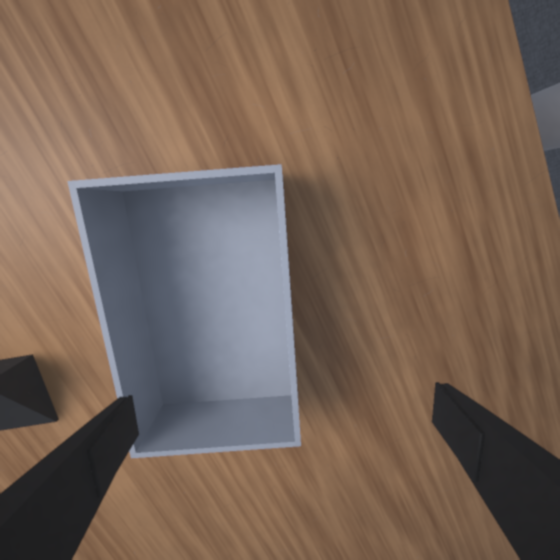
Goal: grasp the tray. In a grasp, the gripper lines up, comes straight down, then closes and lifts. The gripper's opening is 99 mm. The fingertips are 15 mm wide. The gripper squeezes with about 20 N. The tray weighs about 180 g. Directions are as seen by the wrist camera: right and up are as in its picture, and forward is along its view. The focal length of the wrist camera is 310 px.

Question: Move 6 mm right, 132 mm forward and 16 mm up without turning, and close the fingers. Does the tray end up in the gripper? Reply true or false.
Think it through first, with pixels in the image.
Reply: Open fingertips: (225, 318) and (355, 312)
Their height above the table: 17 mm
Way in: clear.
The fingers overlap it by 39 mm from their tips.
Width at the pads: 3 mm
Once gripped, the pads press on it head-on.
Weight: about 180 g
Center of mass: (209, 309), 59 mm horizontally from the middle of where it's gripped
The pads can hold that.
Answer: true
